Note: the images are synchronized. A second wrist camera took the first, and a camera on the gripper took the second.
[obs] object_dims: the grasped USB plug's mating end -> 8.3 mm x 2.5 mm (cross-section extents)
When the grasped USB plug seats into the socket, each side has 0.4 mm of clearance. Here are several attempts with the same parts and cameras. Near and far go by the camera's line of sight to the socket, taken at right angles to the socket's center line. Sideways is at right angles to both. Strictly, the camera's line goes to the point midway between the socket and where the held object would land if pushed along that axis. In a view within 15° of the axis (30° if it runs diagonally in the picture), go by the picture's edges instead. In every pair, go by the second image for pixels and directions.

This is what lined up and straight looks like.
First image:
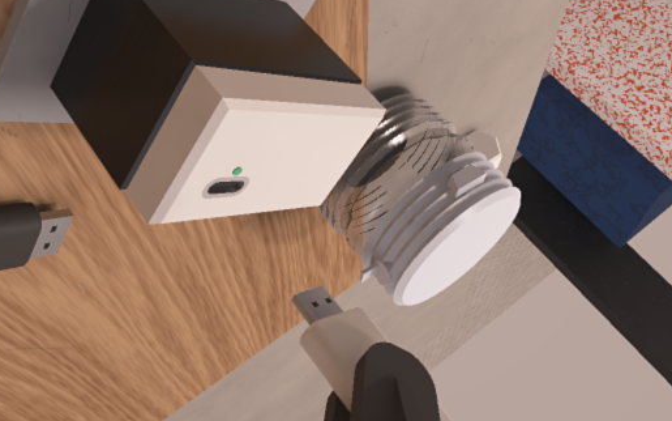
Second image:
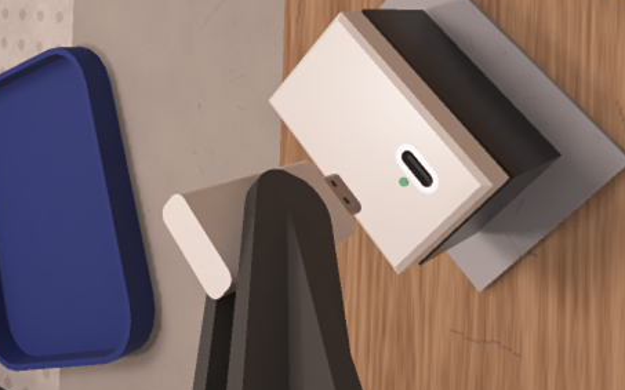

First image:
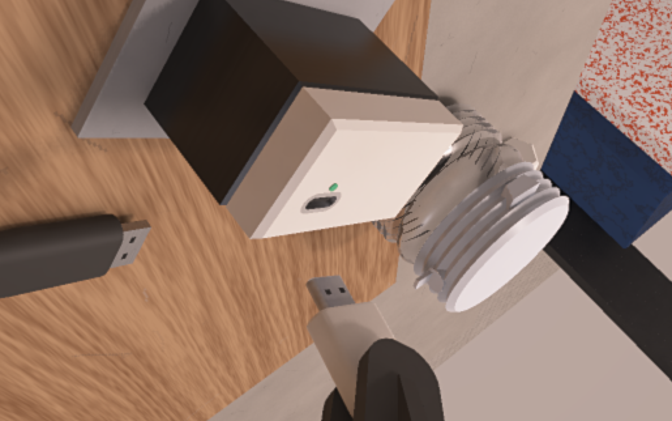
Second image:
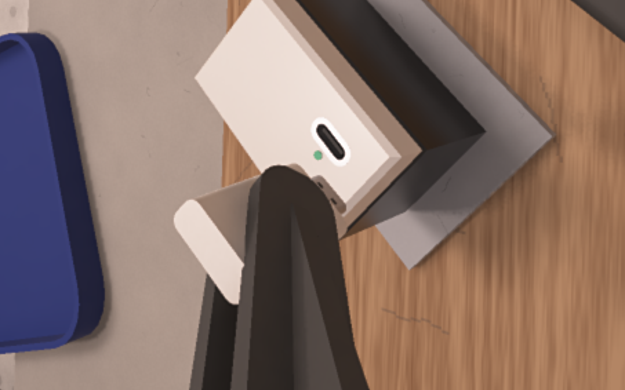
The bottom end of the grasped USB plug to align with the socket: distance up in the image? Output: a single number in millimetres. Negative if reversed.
9.5

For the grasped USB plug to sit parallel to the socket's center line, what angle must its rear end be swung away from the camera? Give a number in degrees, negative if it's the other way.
9
